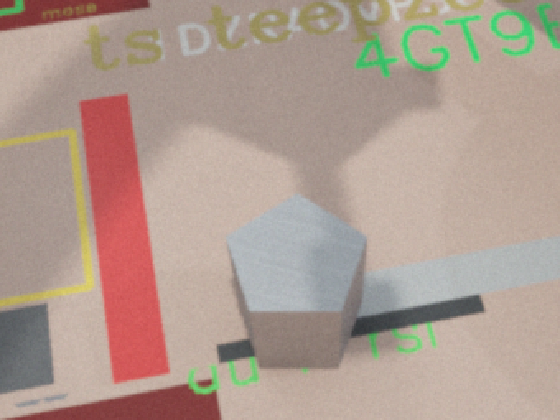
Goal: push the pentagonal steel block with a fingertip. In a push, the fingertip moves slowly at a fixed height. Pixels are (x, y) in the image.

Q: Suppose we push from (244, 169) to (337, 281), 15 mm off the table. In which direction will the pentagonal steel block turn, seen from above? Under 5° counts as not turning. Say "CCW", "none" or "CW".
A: CW
